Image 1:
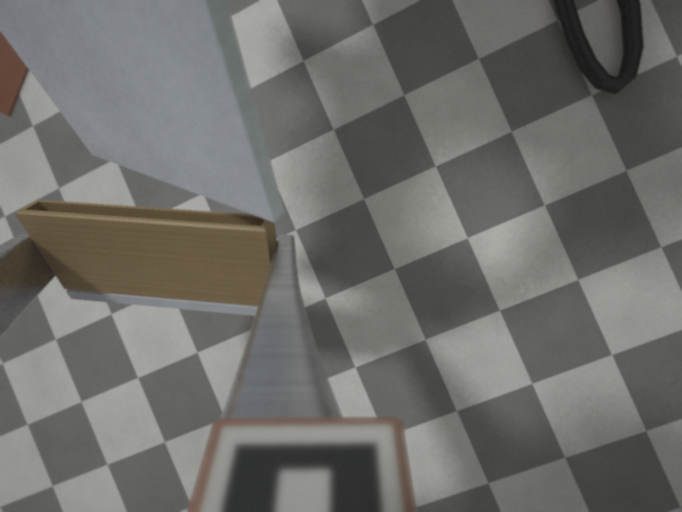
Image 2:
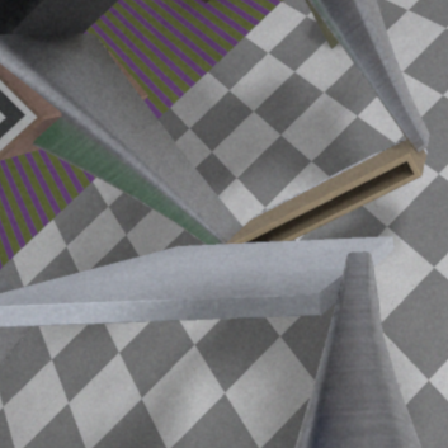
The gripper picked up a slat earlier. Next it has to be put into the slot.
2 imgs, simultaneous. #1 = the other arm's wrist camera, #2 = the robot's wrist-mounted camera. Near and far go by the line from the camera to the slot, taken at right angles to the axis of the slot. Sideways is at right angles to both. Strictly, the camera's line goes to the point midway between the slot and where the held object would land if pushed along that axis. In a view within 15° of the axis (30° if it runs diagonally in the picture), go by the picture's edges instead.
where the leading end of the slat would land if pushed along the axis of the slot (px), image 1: (186, 210)
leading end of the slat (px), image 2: (285, 247)
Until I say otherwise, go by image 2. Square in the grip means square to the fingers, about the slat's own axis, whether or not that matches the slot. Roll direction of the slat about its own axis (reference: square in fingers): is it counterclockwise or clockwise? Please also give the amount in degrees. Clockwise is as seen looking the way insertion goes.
counterclockwise, 0.8°
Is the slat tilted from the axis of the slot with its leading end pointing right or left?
right
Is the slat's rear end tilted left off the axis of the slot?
yes
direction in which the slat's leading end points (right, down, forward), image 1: [0.06, 0.64, 0.77]
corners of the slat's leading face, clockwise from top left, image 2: (179, 246), (393, 236), (394, 249), (181, 258)
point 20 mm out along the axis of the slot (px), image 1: (107, 117)
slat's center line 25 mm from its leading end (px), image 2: (234, 268)
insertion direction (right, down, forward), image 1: [-0.02, 0.80, 0.60]
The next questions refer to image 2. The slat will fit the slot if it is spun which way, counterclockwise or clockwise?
counterclockwise
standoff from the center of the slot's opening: 7.2 mm
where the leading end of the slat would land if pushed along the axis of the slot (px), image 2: (293, 236)
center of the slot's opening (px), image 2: (316, 214)
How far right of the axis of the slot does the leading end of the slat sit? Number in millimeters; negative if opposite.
-6.6
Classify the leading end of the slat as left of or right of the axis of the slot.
left
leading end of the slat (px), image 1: (177, 180)
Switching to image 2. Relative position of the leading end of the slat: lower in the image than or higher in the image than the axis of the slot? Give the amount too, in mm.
lower, 5.7 mm
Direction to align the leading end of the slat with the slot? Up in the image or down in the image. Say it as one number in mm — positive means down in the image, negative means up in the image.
-5.7
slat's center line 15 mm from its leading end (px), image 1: (139, 111)
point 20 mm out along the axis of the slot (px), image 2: (293, 246)
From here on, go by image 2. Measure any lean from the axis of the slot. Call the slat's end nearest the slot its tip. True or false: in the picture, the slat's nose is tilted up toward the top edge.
False
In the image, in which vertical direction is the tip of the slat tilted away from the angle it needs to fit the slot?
Down
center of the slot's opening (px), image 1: (144, 213)
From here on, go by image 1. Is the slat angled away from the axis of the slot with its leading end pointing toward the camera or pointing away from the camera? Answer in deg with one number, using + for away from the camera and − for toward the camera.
9.6
